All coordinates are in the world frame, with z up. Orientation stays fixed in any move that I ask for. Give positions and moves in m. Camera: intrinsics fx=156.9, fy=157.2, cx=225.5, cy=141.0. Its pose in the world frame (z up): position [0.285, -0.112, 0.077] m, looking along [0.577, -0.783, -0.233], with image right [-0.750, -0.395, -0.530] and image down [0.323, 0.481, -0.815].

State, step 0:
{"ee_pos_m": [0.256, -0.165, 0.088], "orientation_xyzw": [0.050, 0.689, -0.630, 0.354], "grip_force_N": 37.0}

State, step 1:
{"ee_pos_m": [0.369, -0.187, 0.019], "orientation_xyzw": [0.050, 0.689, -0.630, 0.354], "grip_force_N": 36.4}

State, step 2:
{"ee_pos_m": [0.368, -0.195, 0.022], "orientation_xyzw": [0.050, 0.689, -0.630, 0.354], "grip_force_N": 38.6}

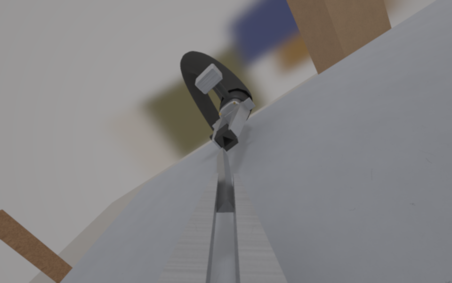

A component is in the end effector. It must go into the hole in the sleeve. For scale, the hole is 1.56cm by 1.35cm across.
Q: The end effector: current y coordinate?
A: -0.195 m
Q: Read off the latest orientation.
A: [0.050, 0.689, -0.630, 0.354]
